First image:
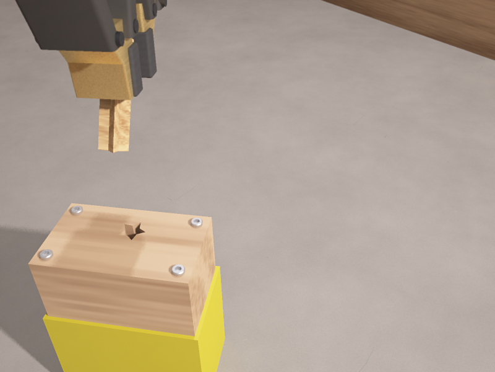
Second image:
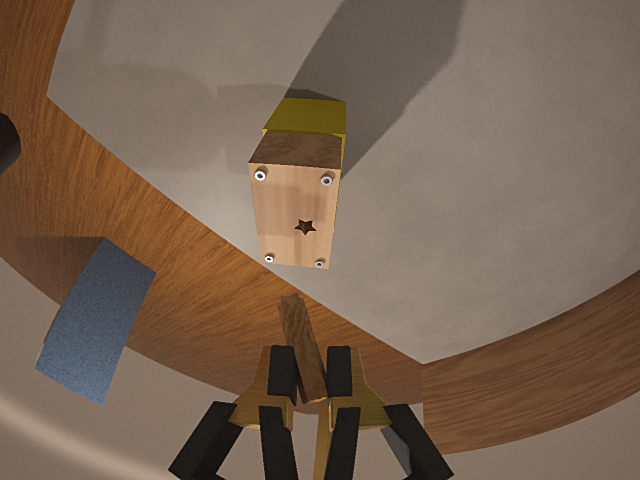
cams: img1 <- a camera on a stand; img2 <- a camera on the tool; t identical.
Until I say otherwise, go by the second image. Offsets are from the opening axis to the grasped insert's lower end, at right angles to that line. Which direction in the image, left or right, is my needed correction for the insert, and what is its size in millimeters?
Right, 1.3 mm
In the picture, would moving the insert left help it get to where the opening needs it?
No
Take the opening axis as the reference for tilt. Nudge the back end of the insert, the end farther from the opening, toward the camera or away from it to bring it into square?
Toward the camera
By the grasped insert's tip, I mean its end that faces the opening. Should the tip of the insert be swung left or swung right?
It should be swung right.
